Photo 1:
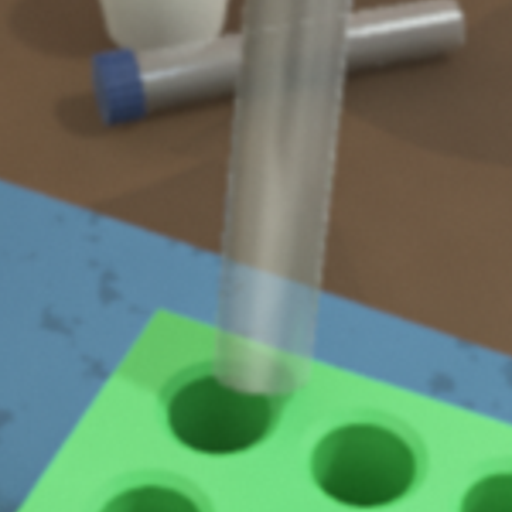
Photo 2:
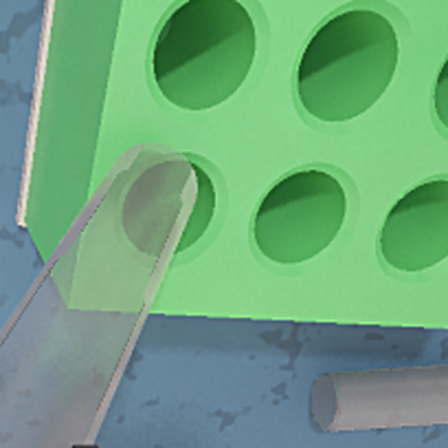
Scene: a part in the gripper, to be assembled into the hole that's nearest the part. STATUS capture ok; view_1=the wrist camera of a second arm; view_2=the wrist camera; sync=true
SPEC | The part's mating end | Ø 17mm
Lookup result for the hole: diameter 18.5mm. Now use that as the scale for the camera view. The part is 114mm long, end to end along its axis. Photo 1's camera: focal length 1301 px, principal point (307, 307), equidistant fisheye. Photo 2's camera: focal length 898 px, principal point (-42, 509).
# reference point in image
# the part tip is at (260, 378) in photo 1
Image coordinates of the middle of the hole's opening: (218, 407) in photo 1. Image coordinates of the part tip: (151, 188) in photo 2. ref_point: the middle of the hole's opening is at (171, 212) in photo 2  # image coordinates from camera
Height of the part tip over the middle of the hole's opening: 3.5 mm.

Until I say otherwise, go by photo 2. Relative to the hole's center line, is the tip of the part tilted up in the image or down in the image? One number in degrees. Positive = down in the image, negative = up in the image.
-3
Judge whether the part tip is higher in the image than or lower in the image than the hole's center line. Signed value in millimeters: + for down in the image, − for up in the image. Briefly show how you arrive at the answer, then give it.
Tip at (151, 188), hole at (171, 212)
Gap along the axis ≈ 3.5 mm
Pushed straight in, it lands at (146, 182)
Its miss has a component of 31.1 px up in the image
Scale that way ≈ 5.38 px/mm
Offset = 31.1 / 5.38 = 5.8 mm
=> -5.8
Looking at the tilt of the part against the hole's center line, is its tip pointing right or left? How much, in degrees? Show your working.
Tip at (151, 188)
50 mm back along its center line: (87, 305)
If it were straight, that would be at (250, 294)
The difference has a component of 149.3 px left
At about 6.83 px/mm, that's 149.3 / 6.83 = 21.9 mm
Its rear end leans asin(21.9 / 50) = 26° that way, so its tip points right
=> right, 26 degrees
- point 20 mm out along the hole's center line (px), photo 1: (216, 329)
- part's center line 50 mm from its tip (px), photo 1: (288, 98)
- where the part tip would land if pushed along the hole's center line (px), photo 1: (260, 391)
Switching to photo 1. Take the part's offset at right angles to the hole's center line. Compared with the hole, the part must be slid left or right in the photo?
Left
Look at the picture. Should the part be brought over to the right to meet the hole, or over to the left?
left
